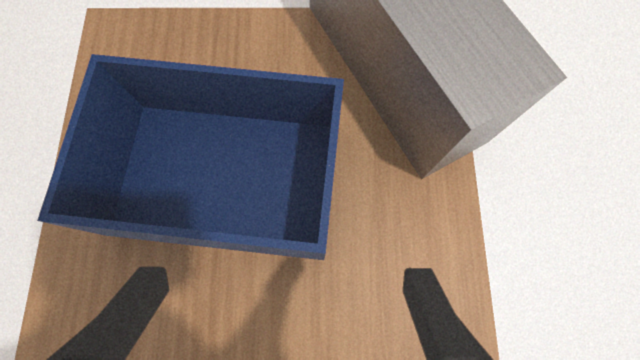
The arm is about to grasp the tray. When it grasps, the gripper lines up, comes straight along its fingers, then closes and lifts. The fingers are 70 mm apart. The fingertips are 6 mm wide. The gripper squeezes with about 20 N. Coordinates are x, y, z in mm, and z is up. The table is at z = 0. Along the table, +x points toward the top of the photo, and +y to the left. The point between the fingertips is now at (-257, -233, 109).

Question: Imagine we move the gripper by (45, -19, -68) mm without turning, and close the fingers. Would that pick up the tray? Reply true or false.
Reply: true

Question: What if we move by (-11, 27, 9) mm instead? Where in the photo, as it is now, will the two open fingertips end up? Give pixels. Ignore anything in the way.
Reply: (50, 322) and (312, 323)

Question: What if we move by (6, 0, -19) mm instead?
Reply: (192, 261) and (389, 262)
